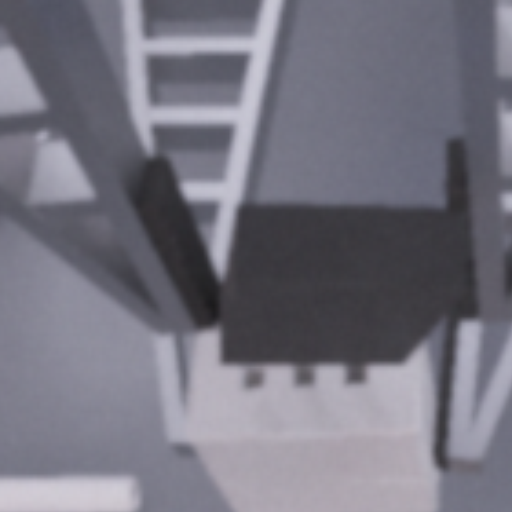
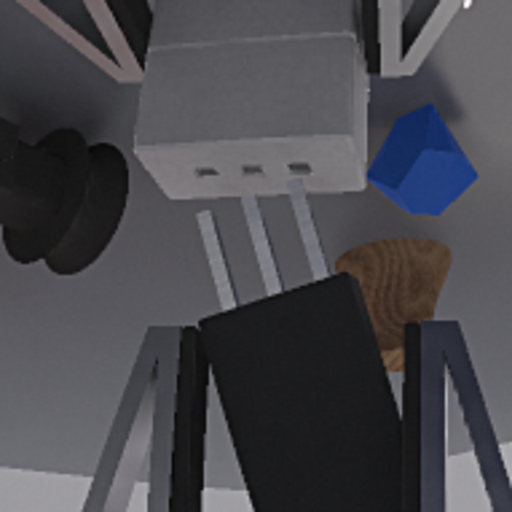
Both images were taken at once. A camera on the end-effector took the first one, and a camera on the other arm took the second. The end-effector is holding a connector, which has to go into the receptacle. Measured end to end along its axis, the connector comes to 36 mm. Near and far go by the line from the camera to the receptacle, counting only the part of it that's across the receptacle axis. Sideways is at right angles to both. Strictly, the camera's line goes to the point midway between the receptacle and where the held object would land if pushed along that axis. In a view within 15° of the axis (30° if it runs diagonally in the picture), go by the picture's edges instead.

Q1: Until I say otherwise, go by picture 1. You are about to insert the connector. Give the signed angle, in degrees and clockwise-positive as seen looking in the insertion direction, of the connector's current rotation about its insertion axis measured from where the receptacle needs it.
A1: -4°

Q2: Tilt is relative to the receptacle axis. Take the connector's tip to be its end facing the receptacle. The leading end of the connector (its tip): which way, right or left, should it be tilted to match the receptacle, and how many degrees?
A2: Right, 10°

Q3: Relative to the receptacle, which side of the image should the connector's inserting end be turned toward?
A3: Right

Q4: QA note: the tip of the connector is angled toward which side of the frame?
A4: Left

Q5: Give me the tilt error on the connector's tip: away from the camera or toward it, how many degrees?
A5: Away from the camera, 19°

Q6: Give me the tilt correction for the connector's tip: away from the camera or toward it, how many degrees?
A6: Toward the camera, 19°

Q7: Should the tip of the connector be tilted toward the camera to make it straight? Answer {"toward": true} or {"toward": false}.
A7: {"toward": true}
